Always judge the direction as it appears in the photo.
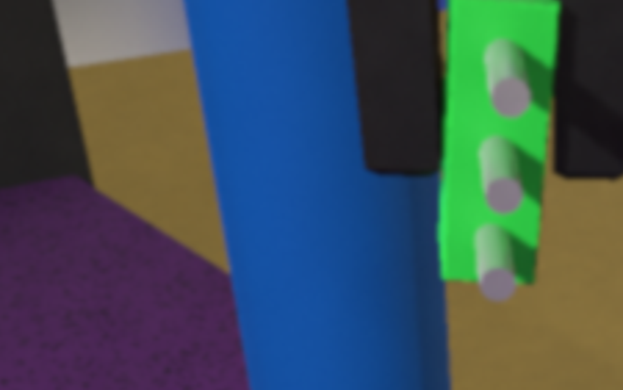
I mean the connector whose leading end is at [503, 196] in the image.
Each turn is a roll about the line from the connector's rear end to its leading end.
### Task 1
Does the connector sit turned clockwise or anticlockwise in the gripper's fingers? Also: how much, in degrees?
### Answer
Clockwise, 5°
